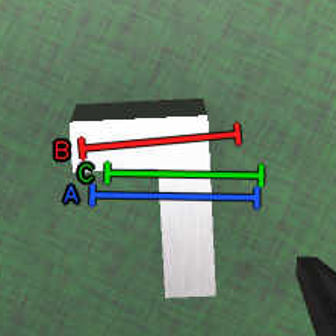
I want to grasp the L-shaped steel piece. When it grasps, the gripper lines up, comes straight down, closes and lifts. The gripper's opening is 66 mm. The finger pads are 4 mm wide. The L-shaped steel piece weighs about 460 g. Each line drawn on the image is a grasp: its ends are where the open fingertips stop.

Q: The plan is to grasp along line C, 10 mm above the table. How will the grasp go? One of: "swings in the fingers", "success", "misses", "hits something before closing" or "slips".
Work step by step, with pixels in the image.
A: Open fingertips: (107, 173) and (261, 175)
Way in: clear.
The fingers overlap it by 15 mm from their tips.
Width at the pads: 20 mm
Once gripped, the pads press on it head-on.
Weight: about 460 g
Center of mass: (163, 176), 8 mm horizontally from the middle of where it's gripped
The pads can hold that.
Answer: success
